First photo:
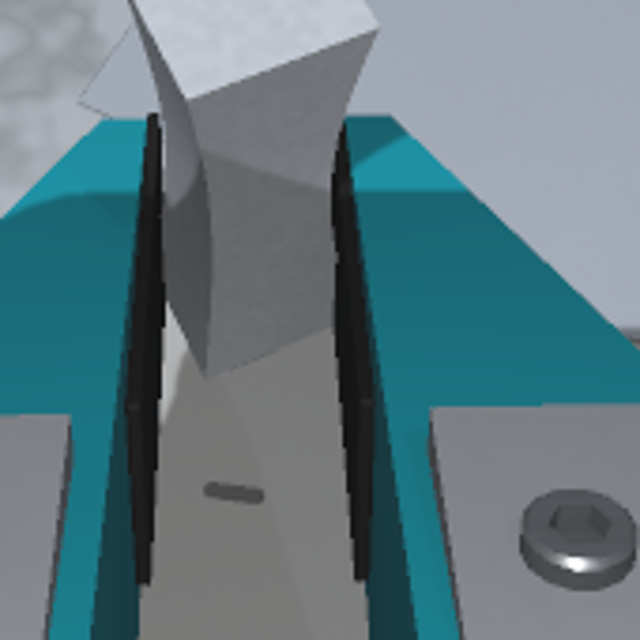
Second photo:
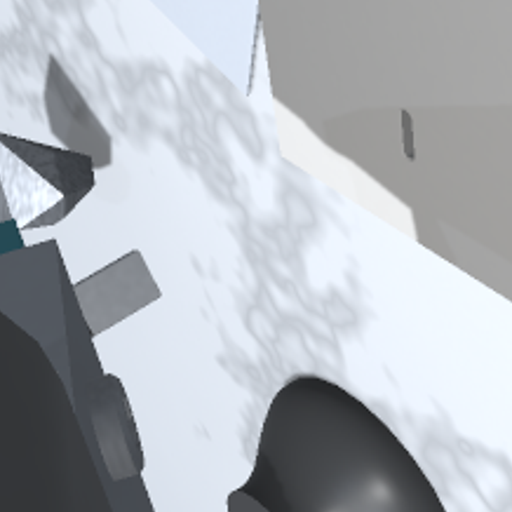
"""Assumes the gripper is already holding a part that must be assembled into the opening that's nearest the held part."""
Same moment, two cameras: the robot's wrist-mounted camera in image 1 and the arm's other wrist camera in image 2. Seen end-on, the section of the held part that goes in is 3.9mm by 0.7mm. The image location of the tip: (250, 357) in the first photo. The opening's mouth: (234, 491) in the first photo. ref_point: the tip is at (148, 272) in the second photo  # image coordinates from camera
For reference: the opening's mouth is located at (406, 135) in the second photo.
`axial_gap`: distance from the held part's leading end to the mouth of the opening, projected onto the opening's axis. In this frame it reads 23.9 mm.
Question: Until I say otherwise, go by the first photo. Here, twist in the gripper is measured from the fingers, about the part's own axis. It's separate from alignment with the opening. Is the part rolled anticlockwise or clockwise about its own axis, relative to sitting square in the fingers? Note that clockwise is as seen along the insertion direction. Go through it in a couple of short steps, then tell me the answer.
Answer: Across its tip, its midline runs from (222, 369) to (278, 346)
Square in the fingers, that would run from (219, 358) to (281, 357)
So it's rolled about 24° anticlockwise
Answer: Anticlockwise
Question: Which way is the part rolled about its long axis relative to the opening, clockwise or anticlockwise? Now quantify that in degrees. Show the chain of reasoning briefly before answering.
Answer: Across its tip, its midline runs from (222, 369) to (278, 346)
Matched to the opening, that would run from (220, 353) to (280, 361)
So it's rolled about 33° anticlockwise
Answer: 33° anticlockwise
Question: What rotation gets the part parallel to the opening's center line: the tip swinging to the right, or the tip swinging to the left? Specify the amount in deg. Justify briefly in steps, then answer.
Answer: Tip at (250, 357)
30 mm back along its center line: (246, 92)
If it were straight, that would be at (246, 92)
The difference has a component of 0.0 px to the left
At about 20.19 px/mm, that's 0.0 / 20.19 = 0.0 mm
Its rear end leans asin(0.0 / 30) = 0° that way
Answer: 0°
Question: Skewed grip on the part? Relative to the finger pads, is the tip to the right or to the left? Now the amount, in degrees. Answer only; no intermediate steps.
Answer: 0°
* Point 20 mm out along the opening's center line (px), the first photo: (230, 379)
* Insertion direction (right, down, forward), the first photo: [-0.01, 0.53, 0.85]
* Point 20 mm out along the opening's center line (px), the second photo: (194, 260)
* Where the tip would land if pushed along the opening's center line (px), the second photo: (405, 120)
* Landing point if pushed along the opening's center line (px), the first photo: (252, 495)
